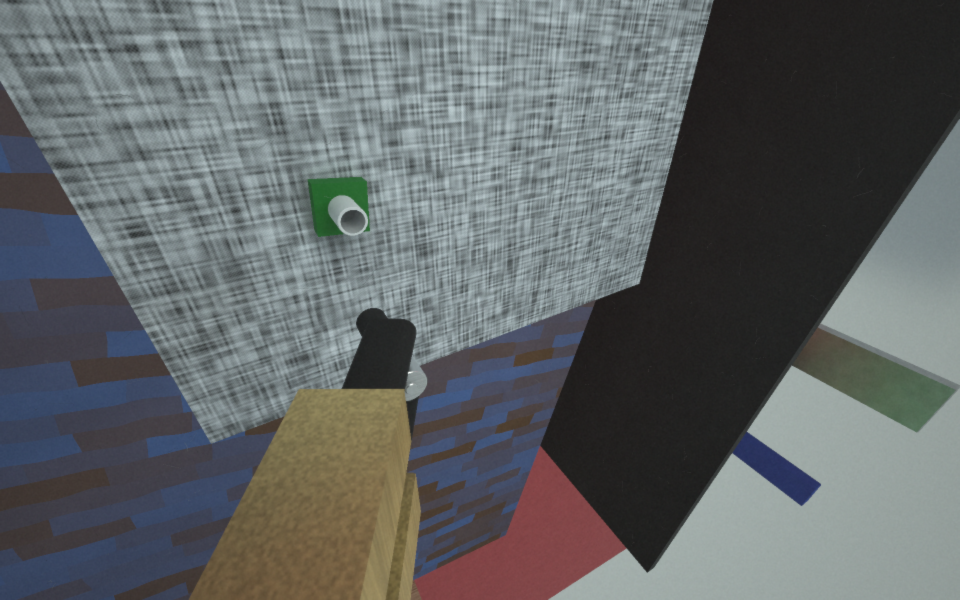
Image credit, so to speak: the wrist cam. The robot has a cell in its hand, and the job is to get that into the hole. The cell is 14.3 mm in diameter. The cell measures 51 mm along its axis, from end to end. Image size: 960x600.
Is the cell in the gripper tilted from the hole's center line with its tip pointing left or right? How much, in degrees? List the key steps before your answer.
Tip at (370, 320)
50 mm back along its center line: (410, 387)
If it were straight, that would be at (410, 387)
The difference has a component of 0.4 px left
At about 2.64 px/mm, that's 0.4 / 2.64 = 0.2 mm
Its rear end leans asin(0.2 / 50) = 0° that way
=> 0 deg
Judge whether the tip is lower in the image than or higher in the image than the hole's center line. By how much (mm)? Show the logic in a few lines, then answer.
Tip at (370, 320), hole at (353, 221)
Gap along the axis ≈ 73.3 mm
Pushed straight in, it lands at (334, 260)
Its miss has a component of 33.8 px down in the image
Scale that way ≈ 1.55 px/mm
Offset = 33.8 / 1.55 = 21.8 mm
=> Lower, 21.8 mm
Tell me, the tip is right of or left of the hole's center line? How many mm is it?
Left, 15.1 mm
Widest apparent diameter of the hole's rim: 25 px
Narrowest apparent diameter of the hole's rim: 23 px
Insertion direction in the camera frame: [-0.50, -0.46, 0.73]
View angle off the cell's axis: 36 deg
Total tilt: 0 deg
